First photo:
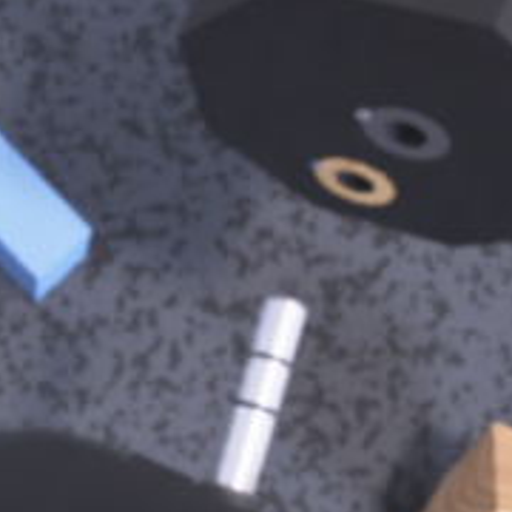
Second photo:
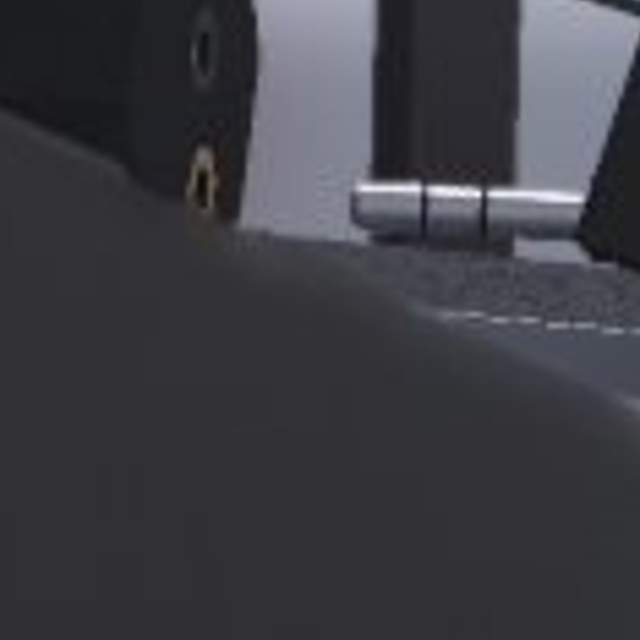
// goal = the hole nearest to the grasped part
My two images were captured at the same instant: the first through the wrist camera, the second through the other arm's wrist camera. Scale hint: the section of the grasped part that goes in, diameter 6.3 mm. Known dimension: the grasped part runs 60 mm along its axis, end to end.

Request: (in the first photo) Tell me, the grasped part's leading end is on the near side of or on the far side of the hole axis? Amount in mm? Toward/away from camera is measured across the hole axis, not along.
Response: Near side, 0.3 mm
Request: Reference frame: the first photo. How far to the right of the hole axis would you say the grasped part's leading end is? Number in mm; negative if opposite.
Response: -2.4
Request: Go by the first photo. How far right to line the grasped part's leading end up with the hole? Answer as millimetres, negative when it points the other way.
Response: 2.4
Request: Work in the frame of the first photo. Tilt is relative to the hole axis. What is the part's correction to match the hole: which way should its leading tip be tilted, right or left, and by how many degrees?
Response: Right, 7 degrees
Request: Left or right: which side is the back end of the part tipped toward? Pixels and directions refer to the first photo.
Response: Right
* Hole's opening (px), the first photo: (354, 181)
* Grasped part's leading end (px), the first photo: (286, 301)
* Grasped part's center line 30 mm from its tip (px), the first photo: (229, 494)
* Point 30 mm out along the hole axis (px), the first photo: (278, 360)
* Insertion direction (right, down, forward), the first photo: [0.40, -0.91, 0.10]
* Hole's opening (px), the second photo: (201, 191)
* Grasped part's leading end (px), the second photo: (352, 205)
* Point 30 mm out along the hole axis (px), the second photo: (422, 206)
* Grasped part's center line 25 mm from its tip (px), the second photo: (549, 215)
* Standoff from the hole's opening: 21.2 mm
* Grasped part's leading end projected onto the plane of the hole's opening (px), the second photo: (196, 194)
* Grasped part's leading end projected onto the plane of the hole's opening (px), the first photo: (340, 175)
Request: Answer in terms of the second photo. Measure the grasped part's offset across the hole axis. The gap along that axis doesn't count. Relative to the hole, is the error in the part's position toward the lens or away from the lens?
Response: Toward the lens
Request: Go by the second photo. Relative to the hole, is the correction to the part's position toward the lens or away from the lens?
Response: Away from the lens
